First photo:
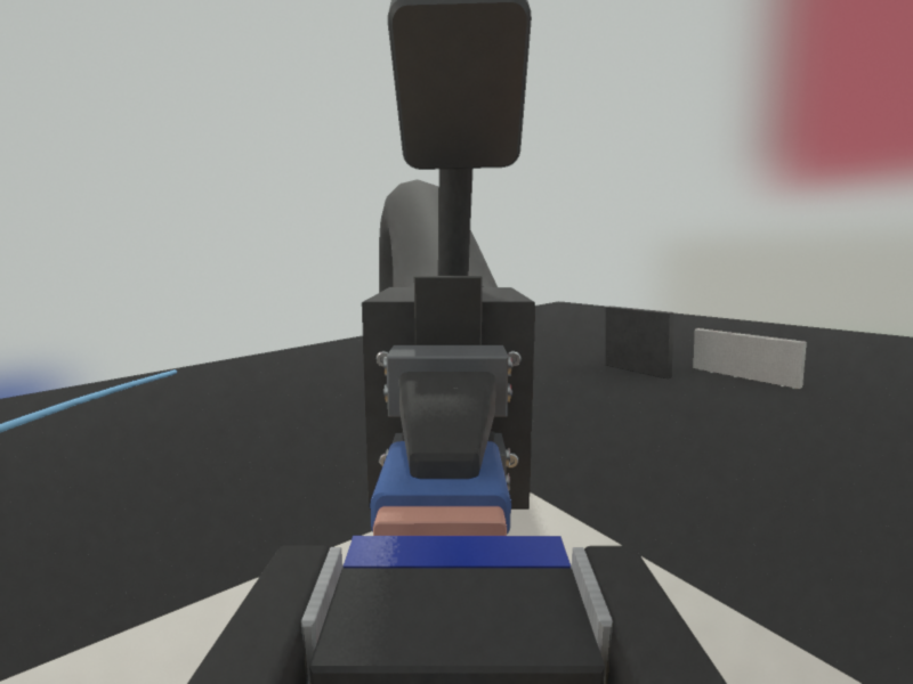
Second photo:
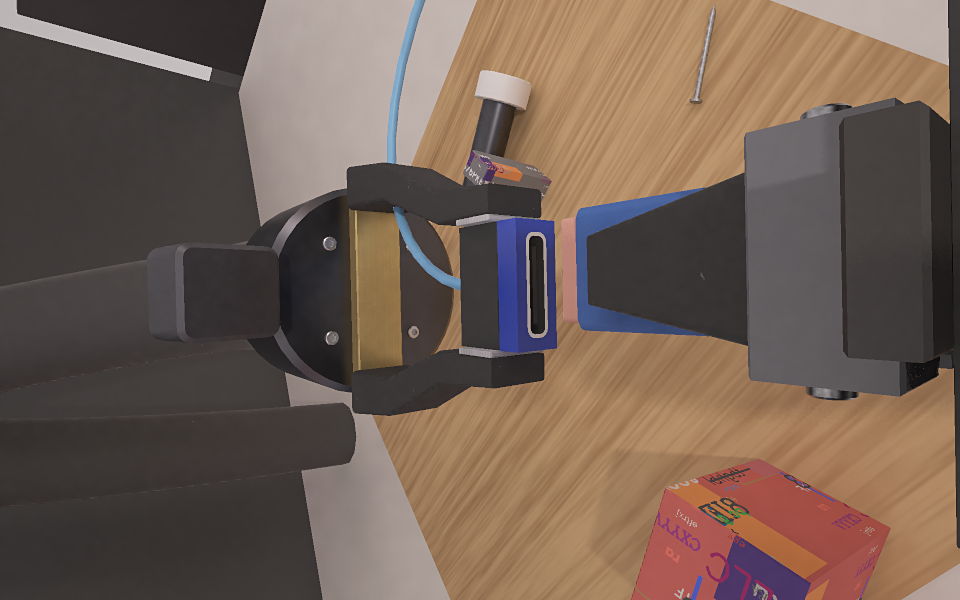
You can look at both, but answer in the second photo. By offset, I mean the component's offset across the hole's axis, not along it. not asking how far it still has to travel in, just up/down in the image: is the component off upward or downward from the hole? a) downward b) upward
b
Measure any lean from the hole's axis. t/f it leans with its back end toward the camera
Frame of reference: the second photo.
false
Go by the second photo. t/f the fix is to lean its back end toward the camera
true
